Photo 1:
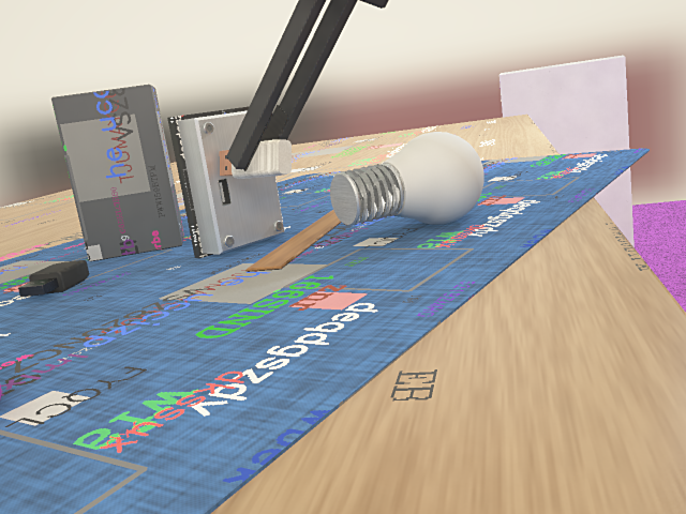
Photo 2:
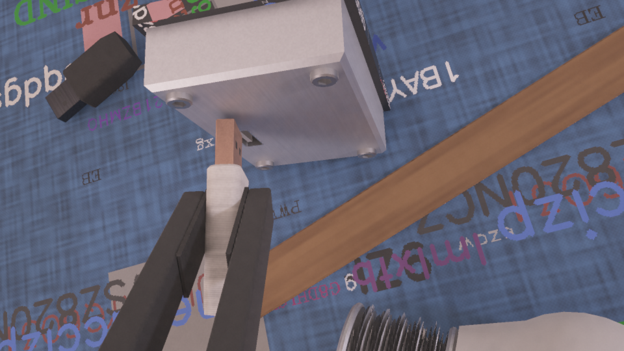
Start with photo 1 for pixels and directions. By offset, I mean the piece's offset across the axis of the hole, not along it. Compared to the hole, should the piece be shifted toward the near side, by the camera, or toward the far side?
Toward the far side, 1.1 mm.
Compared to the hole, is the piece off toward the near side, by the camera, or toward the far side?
Toward the near side, 1.1 mm.
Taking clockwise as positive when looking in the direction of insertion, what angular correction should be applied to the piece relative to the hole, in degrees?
-13°
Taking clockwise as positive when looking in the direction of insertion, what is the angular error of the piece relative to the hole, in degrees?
13°
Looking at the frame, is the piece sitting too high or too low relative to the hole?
Too high
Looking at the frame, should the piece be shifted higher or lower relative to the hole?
Lower
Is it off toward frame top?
Yes
